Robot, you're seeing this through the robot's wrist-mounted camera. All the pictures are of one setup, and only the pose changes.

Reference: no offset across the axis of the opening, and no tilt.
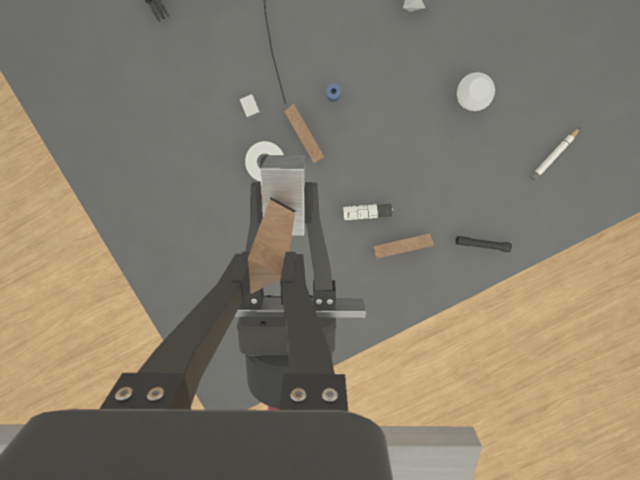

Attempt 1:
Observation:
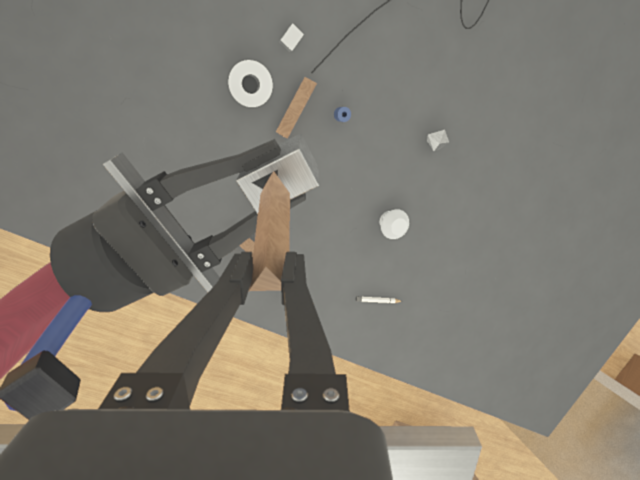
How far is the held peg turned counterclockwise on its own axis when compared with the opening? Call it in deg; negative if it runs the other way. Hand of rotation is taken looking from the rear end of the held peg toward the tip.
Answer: 33

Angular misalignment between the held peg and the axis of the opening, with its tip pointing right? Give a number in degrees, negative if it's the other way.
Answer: -5

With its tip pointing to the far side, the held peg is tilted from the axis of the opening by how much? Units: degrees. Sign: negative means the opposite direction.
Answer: -11

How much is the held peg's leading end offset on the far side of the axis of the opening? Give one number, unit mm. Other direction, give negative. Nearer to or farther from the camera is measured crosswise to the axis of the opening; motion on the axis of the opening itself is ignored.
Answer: -3.5

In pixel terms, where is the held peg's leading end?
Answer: (274, 186)

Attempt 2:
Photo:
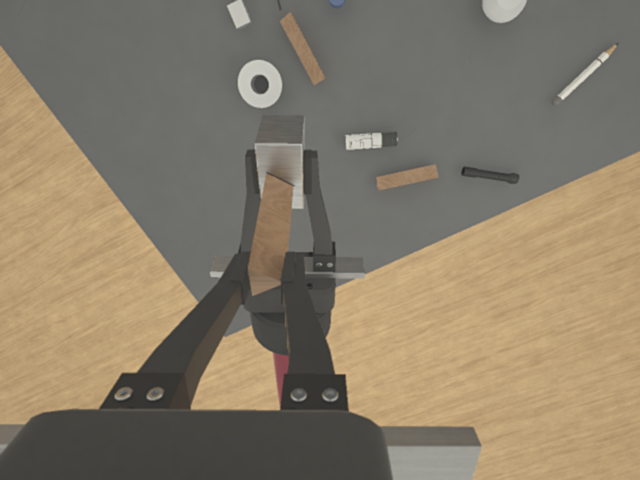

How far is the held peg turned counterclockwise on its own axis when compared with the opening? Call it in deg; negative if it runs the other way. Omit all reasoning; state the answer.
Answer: 0

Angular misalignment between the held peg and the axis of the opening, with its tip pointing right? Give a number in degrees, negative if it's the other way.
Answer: 0

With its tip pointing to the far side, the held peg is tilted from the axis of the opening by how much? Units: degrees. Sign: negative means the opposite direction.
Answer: 0

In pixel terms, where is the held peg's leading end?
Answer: (276, 186)

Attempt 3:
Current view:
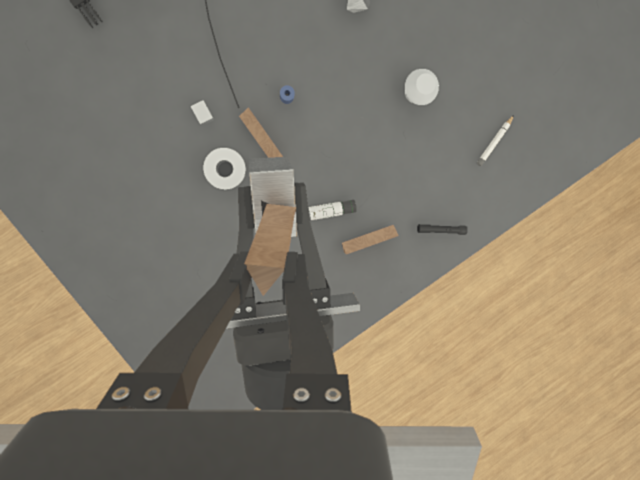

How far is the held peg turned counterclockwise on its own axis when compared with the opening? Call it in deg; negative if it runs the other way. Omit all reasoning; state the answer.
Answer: 21

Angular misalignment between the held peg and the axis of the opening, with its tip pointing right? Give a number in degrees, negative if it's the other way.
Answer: 10

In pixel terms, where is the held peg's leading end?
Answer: (280, 213)
